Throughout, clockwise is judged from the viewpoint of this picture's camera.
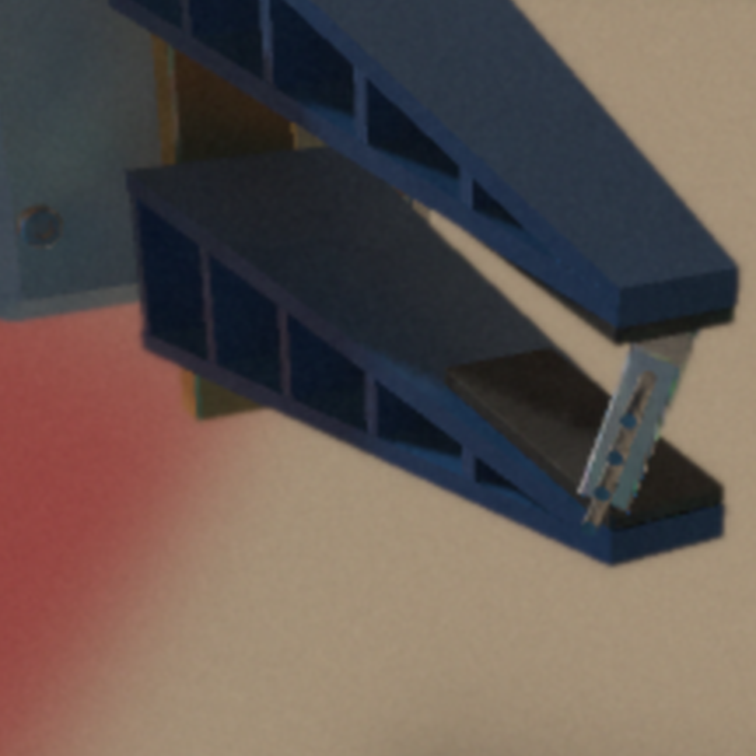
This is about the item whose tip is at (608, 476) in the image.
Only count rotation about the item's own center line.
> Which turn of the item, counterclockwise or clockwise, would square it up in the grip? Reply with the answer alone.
counterclockwise
